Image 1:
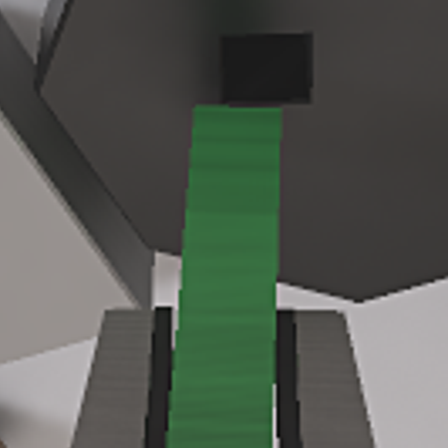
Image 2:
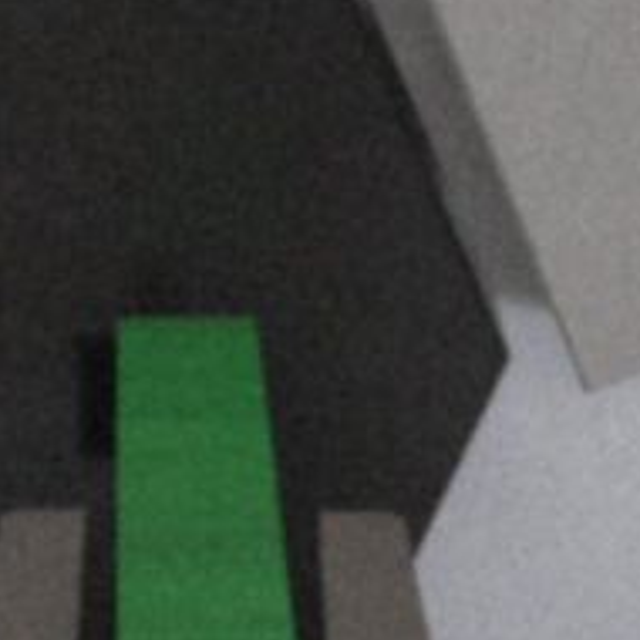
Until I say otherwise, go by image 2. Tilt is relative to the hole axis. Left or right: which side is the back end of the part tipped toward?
Right

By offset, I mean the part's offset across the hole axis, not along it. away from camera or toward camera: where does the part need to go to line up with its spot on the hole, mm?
away from camera, 5 mm

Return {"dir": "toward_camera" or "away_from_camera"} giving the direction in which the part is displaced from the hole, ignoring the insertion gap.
{"dir": "toward_camera"}

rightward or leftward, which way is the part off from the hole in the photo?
rightward

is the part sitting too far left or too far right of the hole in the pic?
too far right

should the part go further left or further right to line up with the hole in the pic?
further left
